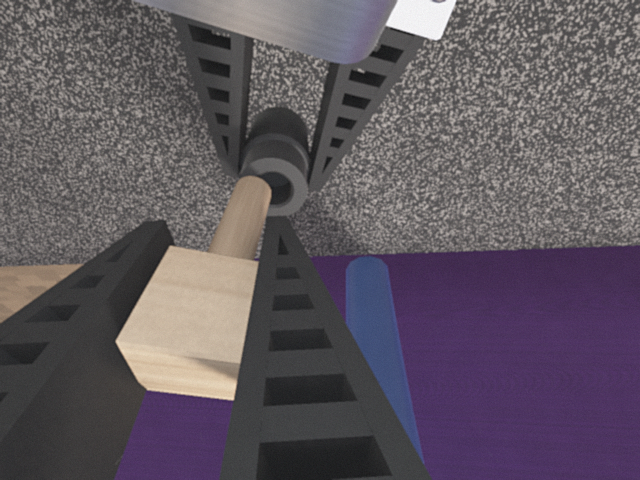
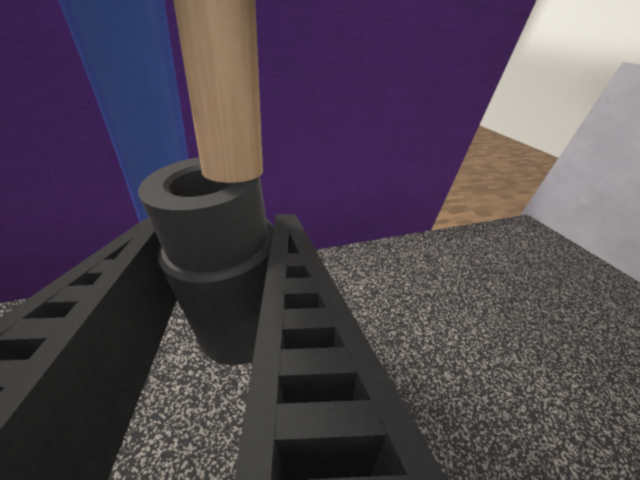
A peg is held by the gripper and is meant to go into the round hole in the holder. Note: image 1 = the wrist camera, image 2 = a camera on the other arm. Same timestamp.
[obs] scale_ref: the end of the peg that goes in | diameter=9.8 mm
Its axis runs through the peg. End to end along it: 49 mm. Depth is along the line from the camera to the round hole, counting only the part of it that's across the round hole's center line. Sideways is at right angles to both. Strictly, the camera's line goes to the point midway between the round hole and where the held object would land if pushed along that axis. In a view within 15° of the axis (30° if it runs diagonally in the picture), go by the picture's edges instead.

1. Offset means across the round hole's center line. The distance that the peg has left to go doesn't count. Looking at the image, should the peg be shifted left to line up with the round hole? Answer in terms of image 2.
Yes
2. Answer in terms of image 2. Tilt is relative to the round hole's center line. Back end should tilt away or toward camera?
toward
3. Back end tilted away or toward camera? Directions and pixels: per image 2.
away
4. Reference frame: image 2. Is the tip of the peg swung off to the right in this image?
No.
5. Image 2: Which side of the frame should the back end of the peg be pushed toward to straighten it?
Left
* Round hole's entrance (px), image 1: (272, 190)
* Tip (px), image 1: (253, 191)
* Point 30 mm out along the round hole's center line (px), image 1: (263, 268)
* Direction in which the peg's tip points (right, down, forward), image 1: [0.04, -0.70, 0.72]
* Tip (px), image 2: (233, 171)
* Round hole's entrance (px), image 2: (201, 178)
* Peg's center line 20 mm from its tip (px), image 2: (217, 20)
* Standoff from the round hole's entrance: 0.7 mm
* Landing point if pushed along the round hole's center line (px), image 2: (234, 175)
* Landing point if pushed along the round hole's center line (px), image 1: (253, 190)
